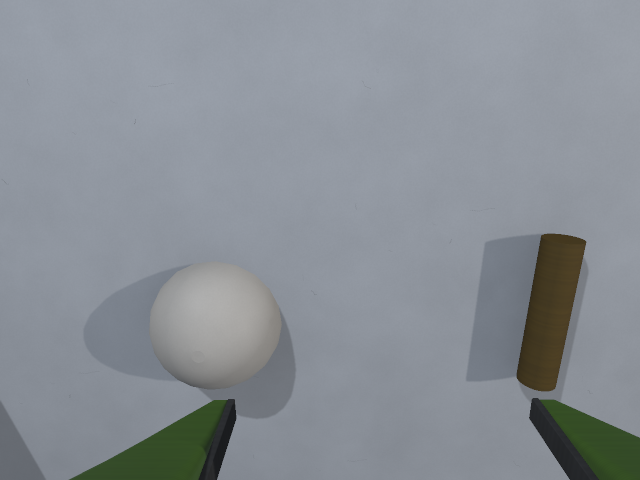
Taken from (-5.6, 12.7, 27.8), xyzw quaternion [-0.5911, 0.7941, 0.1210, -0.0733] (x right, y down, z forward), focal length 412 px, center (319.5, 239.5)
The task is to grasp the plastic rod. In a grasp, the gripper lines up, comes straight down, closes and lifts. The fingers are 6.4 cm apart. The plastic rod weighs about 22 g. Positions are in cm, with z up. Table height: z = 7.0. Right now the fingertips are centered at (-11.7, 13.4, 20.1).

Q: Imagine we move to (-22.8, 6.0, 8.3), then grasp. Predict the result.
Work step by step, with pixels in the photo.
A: Open fingertips: (478, 398) and (597, 398)
Their height above the table: 1.3 cm
Way in: clear.
Between the pads: nothing. They close 0.6 cm to the side of it.
Answer: The fingers miss it, and close on air.

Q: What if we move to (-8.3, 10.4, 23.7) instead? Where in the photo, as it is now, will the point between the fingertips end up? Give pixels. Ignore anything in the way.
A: (609, 303)

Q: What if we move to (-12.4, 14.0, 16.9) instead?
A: (354, 360)

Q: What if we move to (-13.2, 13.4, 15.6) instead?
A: (376, 353)
